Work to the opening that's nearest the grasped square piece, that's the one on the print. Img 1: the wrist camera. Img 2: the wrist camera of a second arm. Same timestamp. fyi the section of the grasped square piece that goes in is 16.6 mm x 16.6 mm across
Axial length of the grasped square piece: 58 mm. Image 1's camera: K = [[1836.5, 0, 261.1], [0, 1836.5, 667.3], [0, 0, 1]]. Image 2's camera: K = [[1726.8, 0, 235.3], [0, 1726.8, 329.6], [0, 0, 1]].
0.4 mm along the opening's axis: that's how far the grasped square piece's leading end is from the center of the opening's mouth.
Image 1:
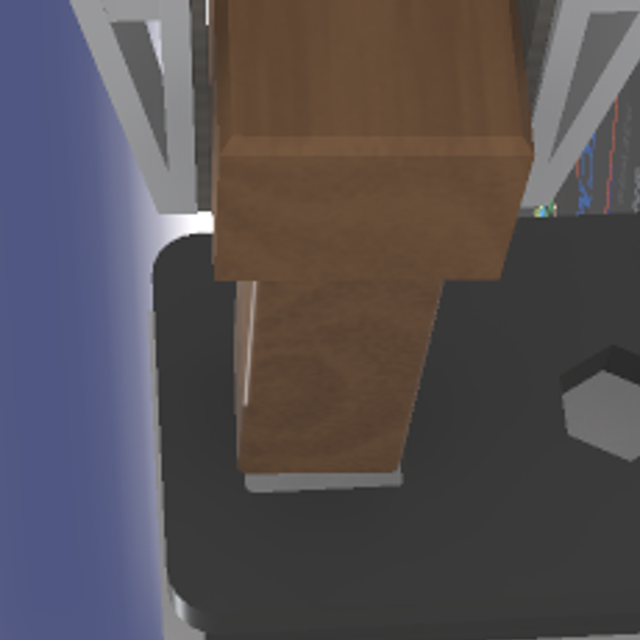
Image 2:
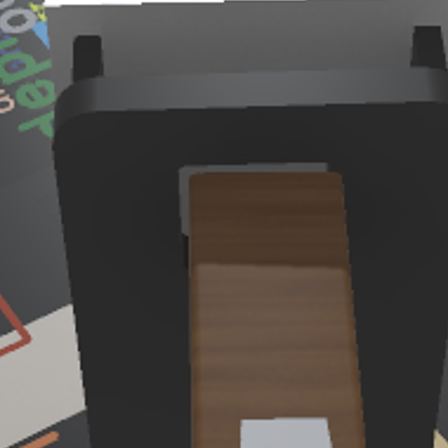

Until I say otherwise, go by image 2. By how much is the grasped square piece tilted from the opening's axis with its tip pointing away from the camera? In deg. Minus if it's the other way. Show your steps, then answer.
If it were straight, the grasped square piece would be seen about 46° from end-on
It's seen about 48° from end-on
Its rear end leans 48 - 46 = 2° further from the camera, so its tip points nearer to the camera
Answer: -2
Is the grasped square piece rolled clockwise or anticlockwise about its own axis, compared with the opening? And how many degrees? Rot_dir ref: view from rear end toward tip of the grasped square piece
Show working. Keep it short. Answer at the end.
Across its tip, its midline runs from [198, 216] to [327, 215]
Matched to the opening, that would run from [198, 217] to [327, 214]
So it's rolled about 2° clockwise
Answer: 2 degrees clockwise
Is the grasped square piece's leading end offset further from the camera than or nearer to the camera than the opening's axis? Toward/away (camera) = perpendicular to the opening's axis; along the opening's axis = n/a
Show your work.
Image 2: tip at [263, 216], opening at [254, 217]
Image 1: tip at [314, 407], opening at [321, 417]
Let g be the gap along the axis, d the offset away from image 2's camera, and s the offset to the right in image 2
s ≈ 0.9 mm
In image 2 it looks -0.1 mm out along the axis: 0.72 g + 0.69 d = -0.1
In image 1 it looks -0.8 mm across the axis (right is positive): 0.98 d - 0.18 s = -0.8
Solving: g = 0.5 mm, d = -0.7 mm
Answer: nearer
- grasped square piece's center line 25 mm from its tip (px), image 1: [334, 270]
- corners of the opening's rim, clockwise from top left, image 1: [236, 351], [394, 343], [409, 484], [245, 493]
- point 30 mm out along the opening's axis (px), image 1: [335, 248]
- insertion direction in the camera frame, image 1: [-0.01, 0.37, 0.93]
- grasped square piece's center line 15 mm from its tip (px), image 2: [268, 321]
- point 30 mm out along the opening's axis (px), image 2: [265, 432]
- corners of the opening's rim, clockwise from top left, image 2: [177, 166], [331, 161], [327, 265], [182, 269]
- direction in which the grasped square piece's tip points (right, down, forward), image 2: [-0.03, -0.79, 0.61]
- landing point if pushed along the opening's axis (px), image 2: [262, 213]
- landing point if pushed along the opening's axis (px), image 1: [314, 409]
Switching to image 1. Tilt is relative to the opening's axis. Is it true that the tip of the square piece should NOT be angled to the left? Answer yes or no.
yes
